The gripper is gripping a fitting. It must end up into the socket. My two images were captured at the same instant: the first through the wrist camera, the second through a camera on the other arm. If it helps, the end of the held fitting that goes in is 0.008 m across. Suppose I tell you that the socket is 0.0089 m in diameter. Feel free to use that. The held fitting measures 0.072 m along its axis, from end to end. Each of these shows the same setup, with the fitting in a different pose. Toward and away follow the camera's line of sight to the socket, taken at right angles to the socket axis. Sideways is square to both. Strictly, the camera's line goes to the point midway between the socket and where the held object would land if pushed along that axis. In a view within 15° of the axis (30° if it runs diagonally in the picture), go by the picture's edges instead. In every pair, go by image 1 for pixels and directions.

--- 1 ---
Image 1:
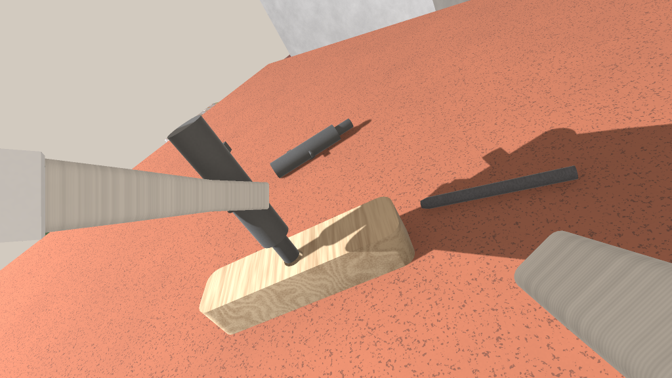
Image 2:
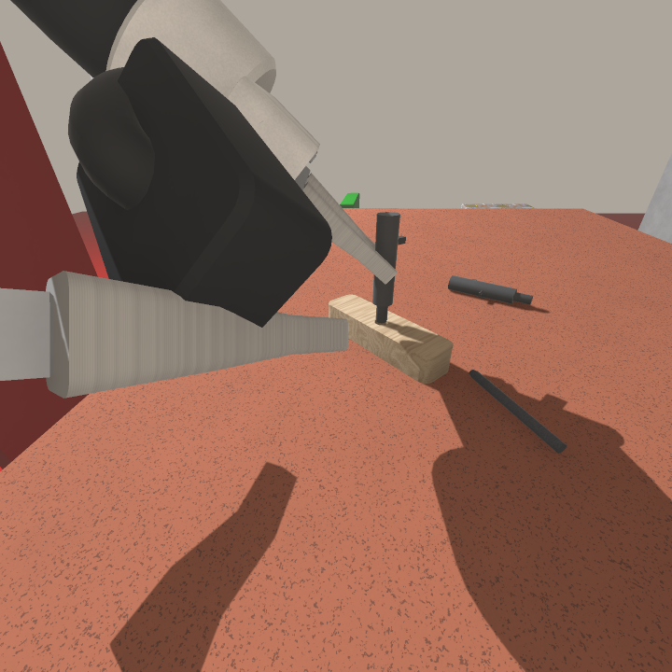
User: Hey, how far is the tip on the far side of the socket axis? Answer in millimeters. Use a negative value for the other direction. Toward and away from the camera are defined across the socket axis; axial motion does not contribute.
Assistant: -0.2
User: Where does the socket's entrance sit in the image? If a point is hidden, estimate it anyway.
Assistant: (293, 257)
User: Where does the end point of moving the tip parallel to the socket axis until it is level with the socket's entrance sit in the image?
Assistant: (293, 258)
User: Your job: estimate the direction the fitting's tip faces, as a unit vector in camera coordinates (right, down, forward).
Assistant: [0.47, 0.73, 0.49]

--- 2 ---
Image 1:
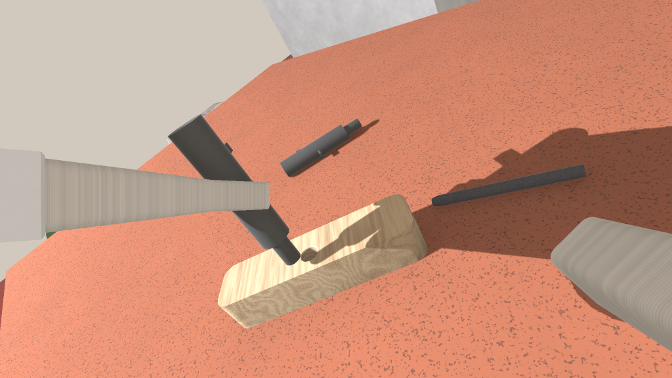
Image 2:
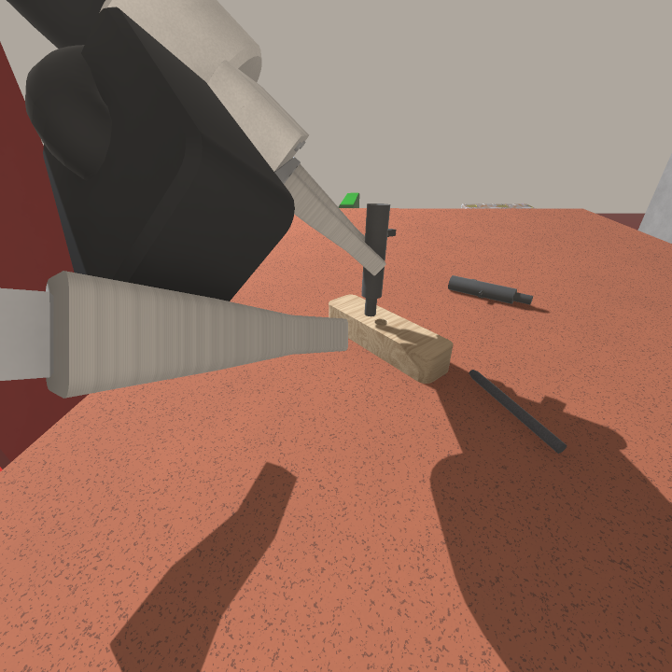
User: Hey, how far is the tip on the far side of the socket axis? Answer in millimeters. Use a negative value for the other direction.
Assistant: -4.1
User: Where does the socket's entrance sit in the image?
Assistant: (309, 253)
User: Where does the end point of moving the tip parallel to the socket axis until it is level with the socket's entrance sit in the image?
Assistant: (300, 267)
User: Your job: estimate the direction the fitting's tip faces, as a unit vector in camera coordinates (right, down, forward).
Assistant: [0.49, 0.75, 0.43]

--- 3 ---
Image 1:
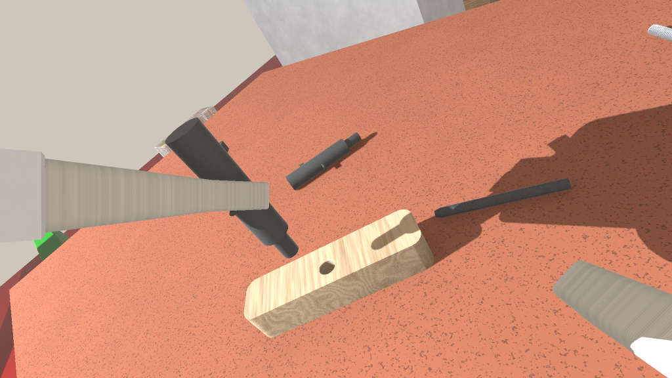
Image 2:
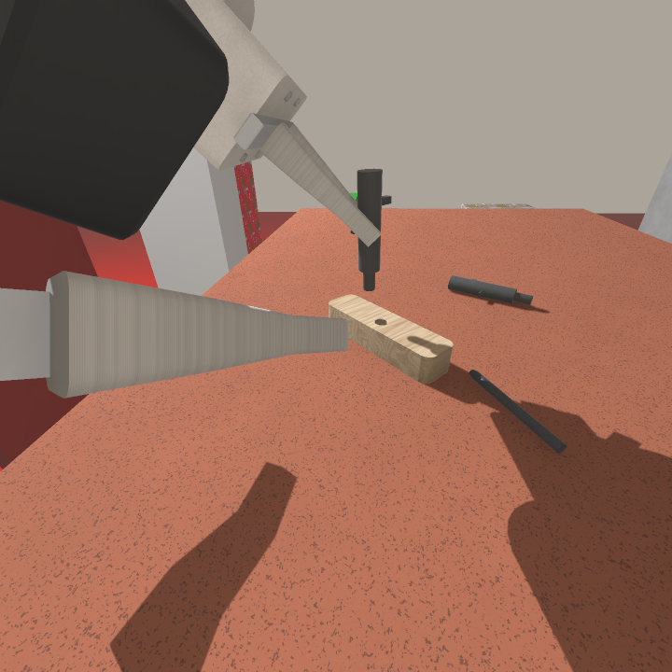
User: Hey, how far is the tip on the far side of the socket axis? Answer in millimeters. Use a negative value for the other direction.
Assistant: -4.1
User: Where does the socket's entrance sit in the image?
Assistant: (327, 266)
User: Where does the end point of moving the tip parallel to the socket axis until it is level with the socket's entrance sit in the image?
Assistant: (318, 282)
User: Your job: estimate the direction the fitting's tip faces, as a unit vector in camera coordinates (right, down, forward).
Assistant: [0.46, 0.68, 0.57]

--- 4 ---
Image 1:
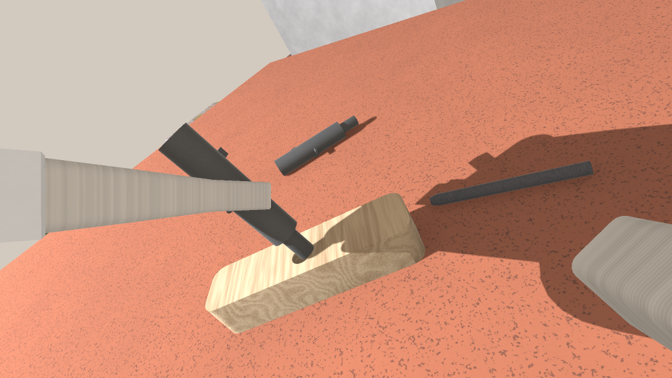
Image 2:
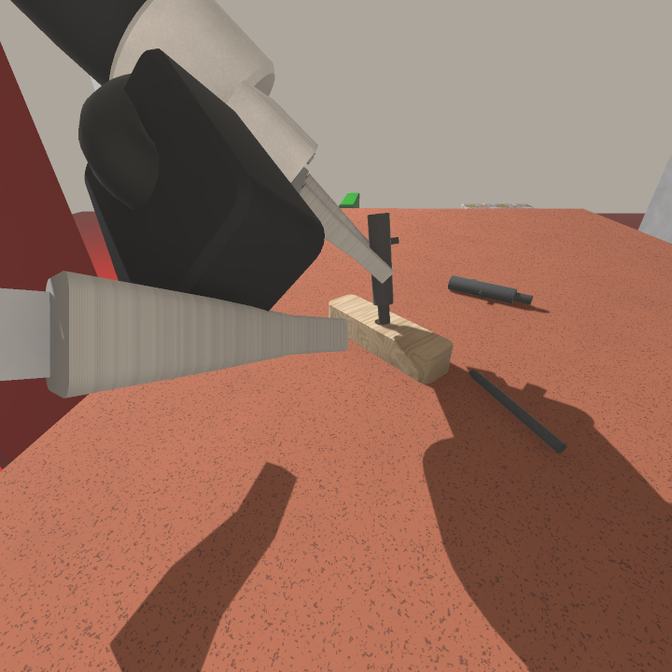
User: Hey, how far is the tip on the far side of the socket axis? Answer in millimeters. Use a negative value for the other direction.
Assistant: -2.6
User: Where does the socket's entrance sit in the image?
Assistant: (301, 255)
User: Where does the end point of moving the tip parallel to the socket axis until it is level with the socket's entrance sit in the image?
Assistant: (308, 253)
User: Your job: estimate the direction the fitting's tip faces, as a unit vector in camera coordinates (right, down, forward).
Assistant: [0.66, 0.65, 0.38]

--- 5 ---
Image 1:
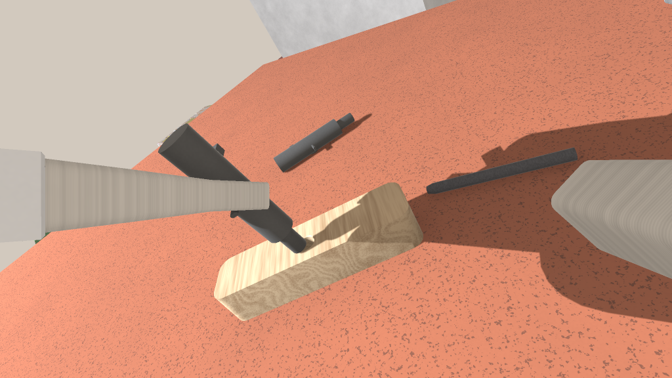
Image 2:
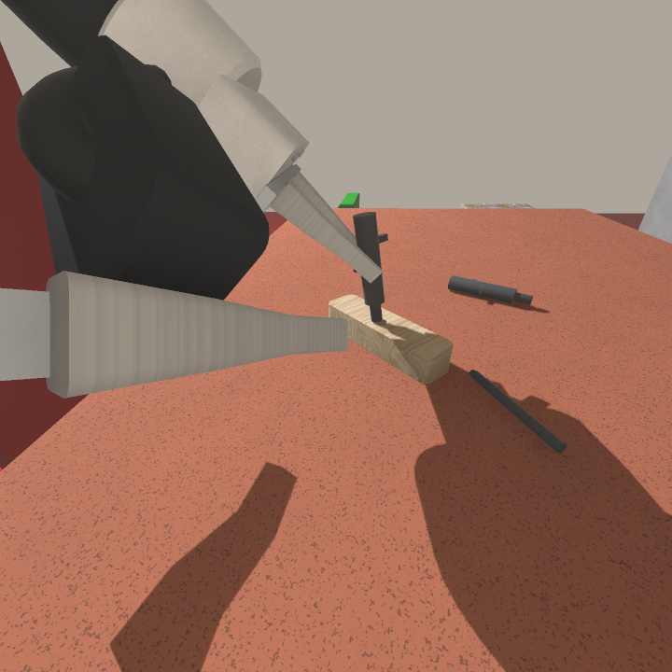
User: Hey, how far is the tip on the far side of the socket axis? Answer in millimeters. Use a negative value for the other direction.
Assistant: -1.4
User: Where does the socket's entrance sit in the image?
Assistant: (305, 243)
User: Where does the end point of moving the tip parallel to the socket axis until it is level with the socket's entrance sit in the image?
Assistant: (301, 248)
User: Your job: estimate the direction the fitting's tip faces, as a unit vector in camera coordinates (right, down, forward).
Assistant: [0.55, 0.61, 0.57]
